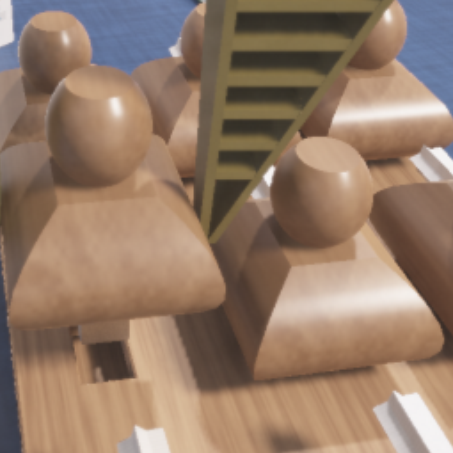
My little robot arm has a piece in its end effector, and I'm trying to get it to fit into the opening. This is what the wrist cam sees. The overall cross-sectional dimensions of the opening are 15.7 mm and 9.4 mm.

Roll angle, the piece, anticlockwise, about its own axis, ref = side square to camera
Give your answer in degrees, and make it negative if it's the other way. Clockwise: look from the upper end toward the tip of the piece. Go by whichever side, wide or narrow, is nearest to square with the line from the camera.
9
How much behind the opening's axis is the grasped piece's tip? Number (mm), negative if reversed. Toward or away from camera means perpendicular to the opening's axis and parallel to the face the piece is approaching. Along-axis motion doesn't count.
2.3
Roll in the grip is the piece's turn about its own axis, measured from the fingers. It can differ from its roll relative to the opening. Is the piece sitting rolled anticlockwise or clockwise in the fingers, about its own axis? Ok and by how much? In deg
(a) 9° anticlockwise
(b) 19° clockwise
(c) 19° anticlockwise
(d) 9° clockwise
a
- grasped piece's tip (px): x=98, y=314
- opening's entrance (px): x=100, y=347
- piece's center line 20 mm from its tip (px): x=98, y=224
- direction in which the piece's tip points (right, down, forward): [0.00, 0.82, 0.57]
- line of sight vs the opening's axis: 45°
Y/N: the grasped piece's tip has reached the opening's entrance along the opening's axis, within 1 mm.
no
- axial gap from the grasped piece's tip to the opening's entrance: 5.8 mm
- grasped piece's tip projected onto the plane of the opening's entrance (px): x=98, y=338
